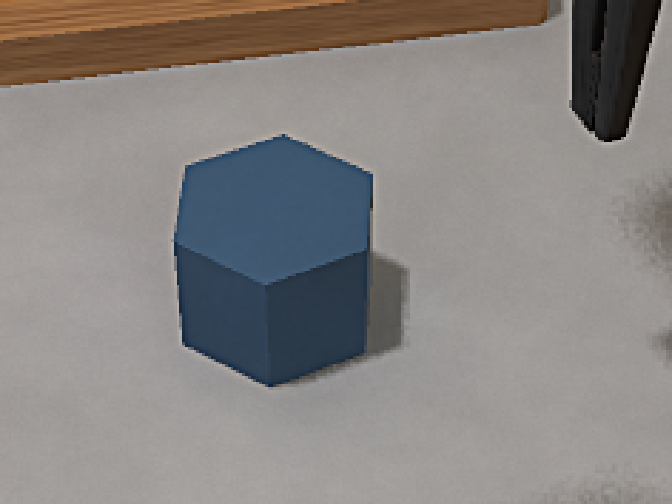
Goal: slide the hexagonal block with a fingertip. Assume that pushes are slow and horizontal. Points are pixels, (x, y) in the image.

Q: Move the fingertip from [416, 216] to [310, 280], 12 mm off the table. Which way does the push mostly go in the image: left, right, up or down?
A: left

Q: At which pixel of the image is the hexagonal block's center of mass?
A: [276, 260]

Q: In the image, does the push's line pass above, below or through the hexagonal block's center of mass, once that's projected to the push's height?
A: Below it

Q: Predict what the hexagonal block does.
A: It slides, and turns clockwise by about 15° (seen from above).
